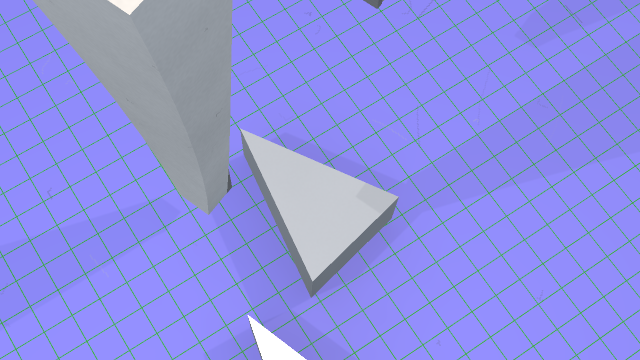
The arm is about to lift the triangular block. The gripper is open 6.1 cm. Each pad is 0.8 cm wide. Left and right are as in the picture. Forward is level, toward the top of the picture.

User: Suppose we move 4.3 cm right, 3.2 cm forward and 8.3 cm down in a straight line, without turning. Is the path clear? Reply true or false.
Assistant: false
